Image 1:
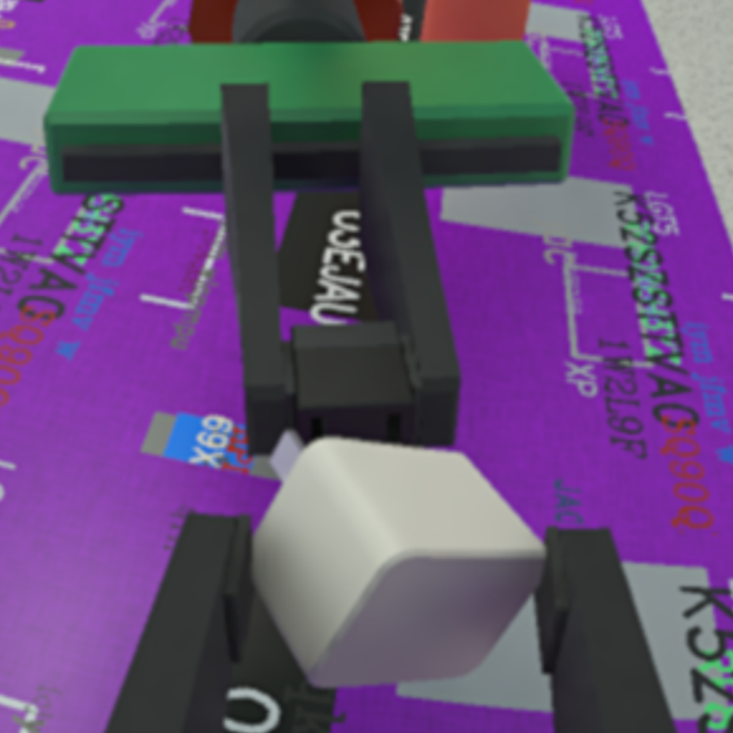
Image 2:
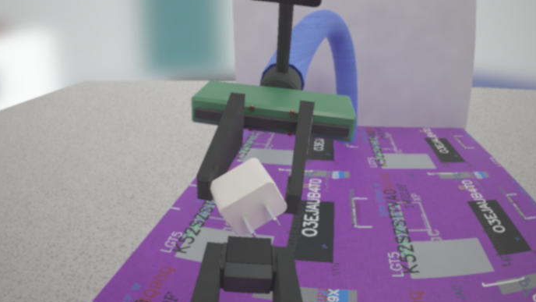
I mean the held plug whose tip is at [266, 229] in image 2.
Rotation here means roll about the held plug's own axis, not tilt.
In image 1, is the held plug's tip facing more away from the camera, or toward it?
Away

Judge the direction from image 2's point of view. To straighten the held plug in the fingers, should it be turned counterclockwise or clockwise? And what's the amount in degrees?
29° clockwise

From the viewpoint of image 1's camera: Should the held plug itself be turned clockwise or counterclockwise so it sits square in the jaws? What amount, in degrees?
29° counterclockwise

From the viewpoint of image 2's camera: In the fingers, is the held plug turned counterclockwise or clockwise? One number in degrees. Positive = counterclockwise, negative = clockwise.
29

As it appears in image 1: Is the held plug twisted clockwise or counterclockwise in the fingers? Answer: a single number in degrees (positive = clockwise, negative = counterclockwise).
29
